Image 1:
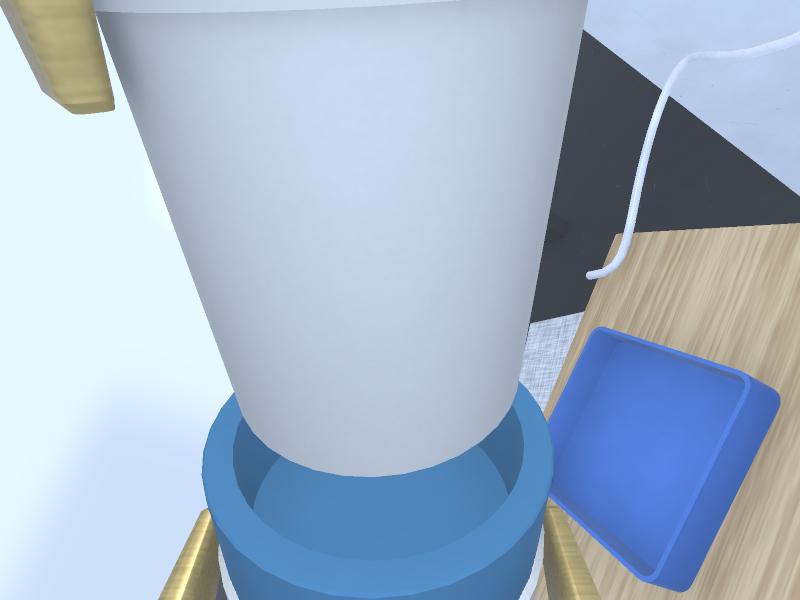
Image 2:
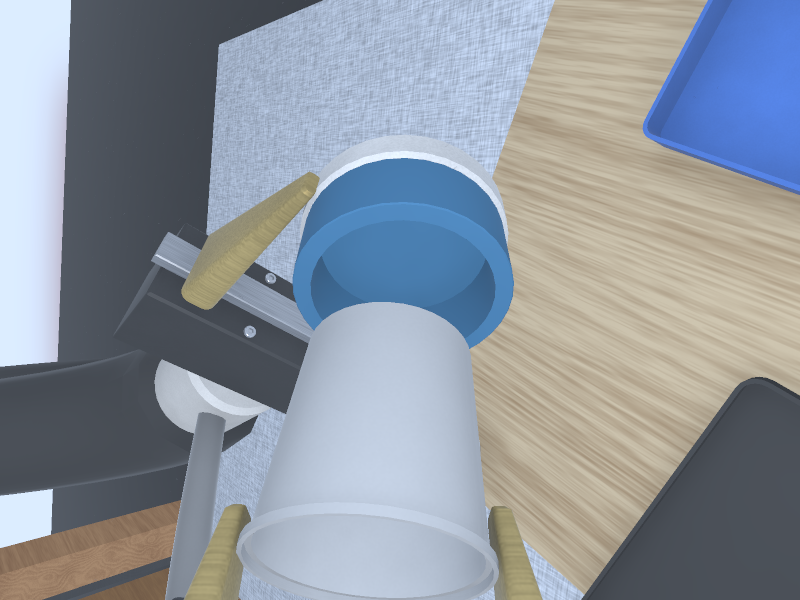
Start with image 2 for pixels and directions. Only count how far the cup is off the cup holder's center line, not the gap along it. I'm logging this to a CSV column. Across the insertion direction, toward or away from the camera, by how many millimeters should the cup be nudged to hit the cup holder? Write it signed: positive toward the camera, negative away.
5.2

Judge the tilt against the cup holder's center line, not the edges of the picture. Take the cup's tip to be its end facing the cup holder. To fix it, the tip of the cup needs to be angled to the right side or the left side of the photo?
It needs to be angled to the left side.

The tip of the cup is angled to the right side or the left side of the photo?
It is angled to the right side.

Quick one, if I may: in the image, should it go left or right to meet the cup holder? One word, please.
right

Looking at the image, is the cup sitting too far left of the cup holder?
Yes

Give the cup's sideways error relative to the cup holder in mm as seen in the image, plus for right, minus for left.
-3.4 mm
